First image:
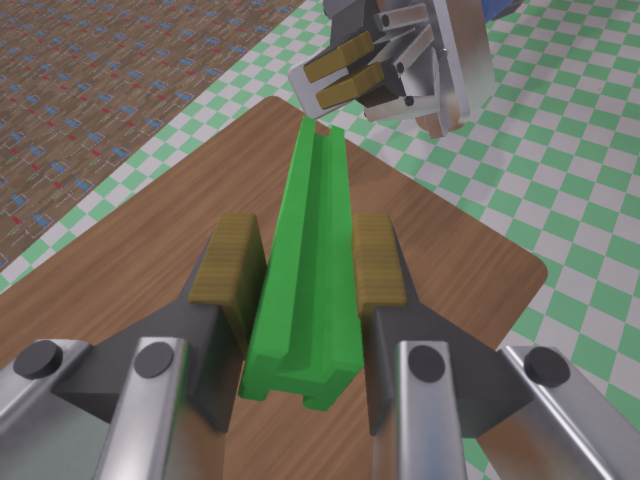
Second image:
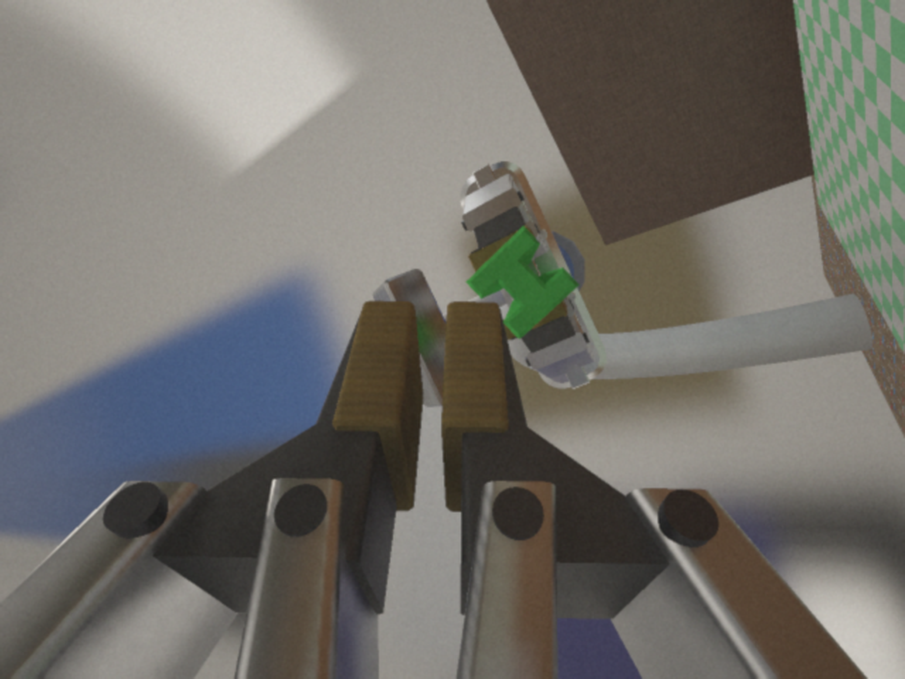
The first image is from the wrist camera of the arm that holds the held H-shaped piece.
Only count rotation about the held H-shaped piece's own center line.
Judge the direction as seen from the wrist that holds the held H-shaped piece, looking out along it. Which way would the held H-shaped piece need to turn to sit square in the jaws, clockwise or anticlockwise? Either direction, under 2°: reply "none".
anticlockwise
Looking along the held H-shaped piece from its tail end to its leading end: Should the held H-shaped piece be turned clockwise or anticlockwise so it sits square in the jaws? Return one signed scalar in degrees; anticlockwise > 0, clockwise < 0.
18
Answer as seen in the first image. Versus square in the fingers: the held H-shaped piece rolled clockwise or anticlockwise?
clockwise
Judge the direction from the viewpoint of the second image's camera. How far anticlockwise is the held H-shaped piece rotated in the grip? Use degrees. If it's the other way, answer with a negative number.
18
